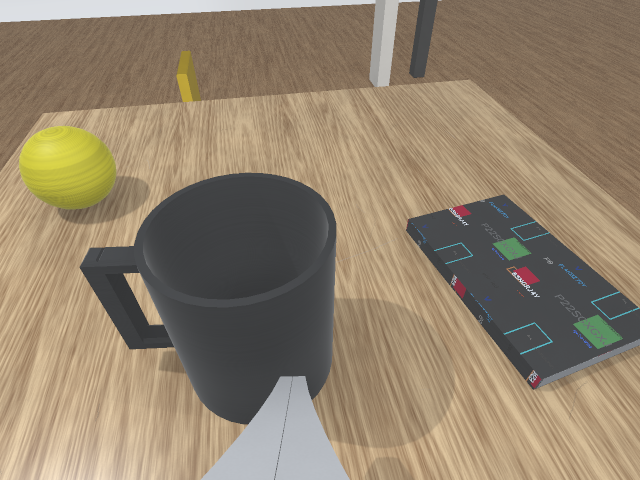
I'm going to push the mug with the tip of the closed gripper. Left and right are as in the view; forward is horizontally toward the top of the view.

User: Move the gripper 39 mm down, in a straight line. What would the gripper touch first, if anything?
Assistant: Nothing

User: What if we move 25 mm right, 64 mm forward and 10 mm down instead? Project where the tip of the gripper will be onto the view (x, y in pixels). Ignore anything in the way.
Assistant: [348, 284]

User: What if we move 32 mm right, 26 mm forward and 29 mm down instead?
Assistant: [363, 369]

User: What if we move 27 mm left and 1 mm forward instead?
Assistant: [223, 390]

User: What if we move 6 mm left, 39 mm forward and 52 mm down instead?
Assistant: [290, 367]
